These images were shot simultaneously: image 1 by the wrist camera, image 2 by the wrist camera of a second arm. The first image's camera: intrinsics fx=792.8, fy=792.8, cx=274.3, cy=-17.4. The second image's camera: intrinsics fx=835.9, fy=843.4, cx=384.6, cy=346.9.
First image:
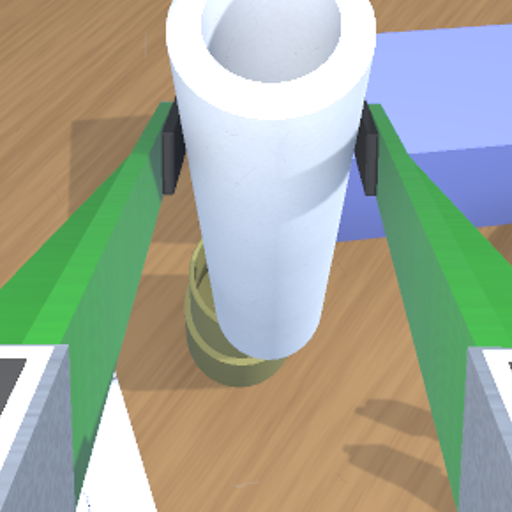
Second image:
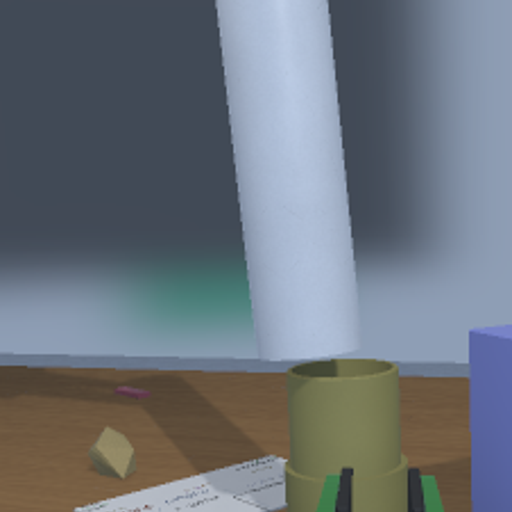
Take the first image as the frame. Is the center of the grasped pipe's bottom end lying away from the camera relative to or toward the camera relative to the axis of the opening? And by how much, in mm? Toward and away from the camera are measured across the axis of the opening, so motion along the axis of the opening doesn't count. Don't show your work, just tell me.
Toward, 10 mm

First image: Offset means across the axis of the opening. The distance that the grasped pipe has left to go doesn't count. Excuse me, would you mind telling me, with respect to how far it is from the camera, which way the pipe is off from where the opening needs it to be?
Too near the camera

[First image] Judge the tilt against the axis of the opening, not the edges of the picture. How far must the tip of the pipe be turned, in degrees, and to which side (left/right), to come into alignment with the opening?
2.7 degrees, left

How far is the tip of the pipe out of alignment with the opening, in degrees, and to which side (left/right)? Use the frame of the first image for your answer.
2.7 degrees, right

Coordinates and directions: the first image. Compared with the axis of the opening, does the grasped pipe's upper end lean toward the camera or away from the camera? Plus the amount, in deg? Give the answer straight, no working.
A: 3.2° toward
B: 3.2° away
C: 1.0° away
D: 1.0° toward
A

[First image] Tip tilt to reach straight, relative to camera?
3.2° toward the camera.

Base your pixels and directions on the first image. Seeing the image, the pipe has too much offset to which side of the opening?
The right

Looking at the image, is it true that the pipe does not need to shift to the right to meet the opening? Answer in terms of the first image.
Yes
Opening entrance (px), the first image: (245, 270)
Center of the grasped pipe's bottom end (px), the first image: (268, 302)
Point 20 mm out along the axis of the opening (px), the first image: (248, 243)
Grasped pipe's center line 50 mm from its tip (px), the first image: (269, 239)
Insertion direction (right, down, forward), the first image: [-0.06, 0.64, 0.76]
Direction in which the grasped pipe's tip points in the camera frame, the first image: [-0.01, 0.61, 0.80]
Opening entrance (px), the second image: (342, 367)
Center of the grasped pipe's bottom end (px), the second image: (310, 351)
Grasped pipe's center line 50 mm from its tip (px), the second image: (290, 169)
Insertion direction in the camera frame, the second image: [0.03, 0.99, 0.15]
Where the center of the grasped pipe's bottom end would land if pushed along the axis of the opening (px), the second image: (311, 375)
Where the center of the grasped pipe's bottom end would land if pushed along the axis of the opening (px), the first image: (267, 310)

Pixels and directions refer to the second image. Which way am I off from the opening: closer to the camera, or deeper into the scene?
Closer to the camera.

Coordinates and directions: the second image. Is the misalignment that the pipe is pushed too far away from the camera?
No
